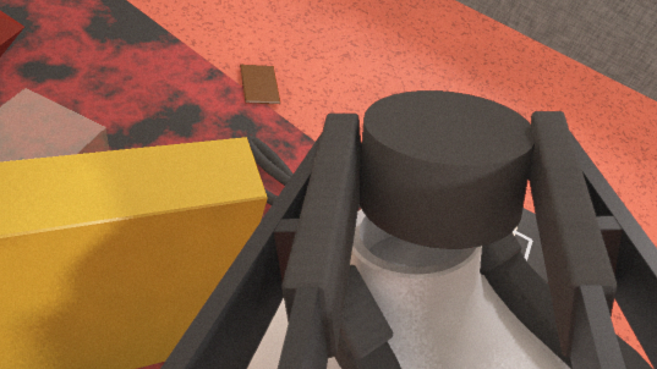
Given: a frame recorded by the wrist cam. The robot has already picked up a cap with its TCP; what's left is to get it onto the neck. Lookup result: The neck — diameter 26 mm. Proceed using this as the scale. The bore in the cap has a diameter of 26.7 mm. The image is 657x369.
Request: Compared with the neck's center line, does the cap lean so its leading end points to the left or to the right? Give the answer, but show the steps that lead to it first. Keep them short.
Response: Leading end at (440, 201)
10 mm back along its center line: (446, 153)
If it were straight, that would be at (442, 155)
The difference has a component of 3.4 px to the right
At about 5.59 px/mm, that's 3.4 / 5.59 = 0.6 mm
Its tail end leans asin(0.6 / 10) = 3° that way, so its leading end points to the left
So: left

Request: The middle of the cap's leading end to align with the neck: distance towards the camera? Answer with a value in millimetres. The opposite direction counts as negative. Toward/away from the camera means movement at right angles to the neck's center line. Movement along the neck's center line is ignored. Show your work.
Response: Leading end at (440, 201), neck at (415, 229)
Gap along the axis ≈ 7.9 mm
Pushed straight on, it lands at (438, 235)
Its miss has a component of 4.5 px nearer to the camera
Scale that way ≈ 3.29 px/mm
Offset = 4.5 / 3.29 = 1.4 mm
So: -1.4

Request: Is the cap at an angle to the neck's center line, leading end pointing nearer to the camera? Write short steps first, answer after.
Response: If it were straight, the cap would be seen about 54° from end-on
It's seen about 59° from end-on
Its tail end leans 59 - 54 = 5° further from the camera, so its leading end points nearer to the camera
So: yes
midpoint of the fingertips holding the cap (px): (445, 143)
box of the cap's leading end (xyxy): [358, 161, 521, 250]
